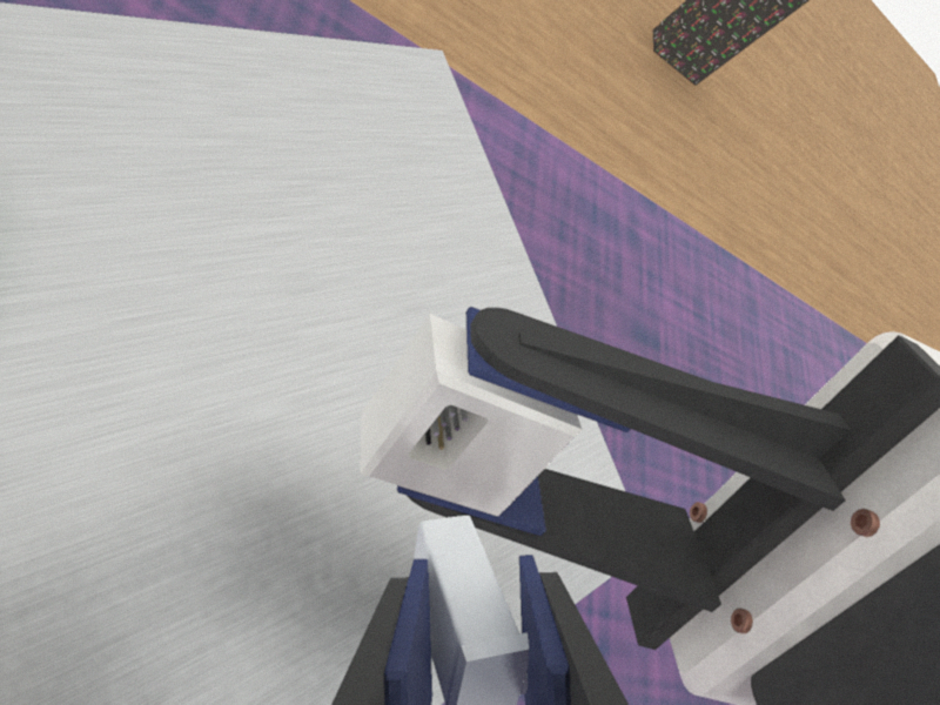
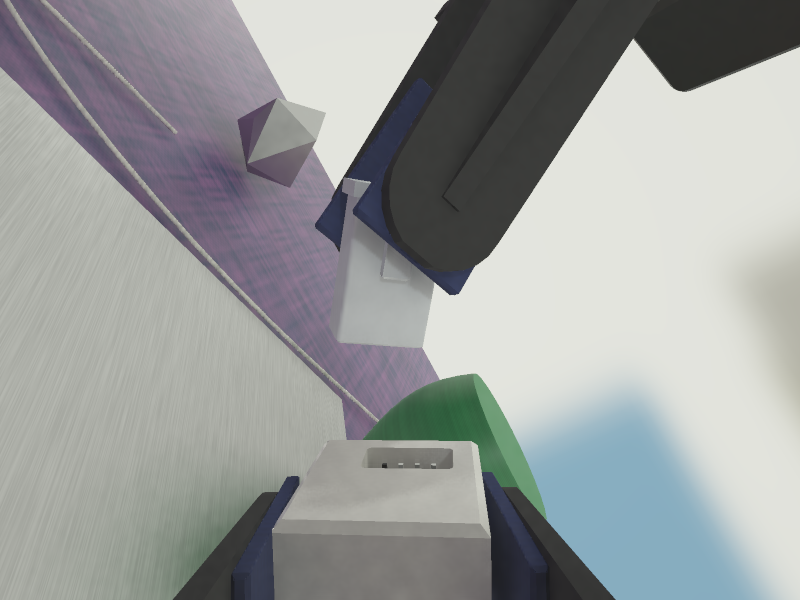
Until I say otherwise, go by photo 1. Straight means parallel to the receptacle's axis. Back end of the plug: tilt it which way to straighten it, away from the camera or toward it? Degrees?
Away from the camera, 6°
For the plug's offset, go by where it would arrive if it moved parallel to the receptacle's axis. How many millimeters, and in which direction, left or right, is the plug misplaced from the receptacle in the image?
3 mm, left
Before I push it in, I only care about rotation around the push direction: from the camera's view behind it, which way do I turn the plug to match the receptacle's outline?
Clockwise
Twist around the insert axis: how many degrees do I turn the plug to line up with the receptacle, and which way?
22°, clockwise
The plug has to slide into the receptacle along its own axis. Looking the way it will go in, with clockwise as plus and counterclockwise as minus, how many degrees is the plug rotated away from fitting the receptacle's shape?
-22°
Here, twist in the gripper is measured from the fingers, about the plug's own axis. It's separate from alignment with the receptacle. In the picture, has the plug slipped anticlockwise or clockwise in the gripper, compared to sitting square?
clockwise
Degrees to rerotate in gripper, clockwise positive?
-10°
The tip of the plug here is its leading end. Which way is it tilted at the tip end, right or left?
left
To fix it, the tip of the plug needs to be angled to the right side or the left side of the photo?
It needs to be angled to the right side.
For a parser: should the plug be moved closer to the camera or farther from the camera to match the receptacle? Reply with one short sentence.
It should be moved closer to the camera.
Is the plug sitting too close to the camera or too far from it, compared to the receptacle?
Too far
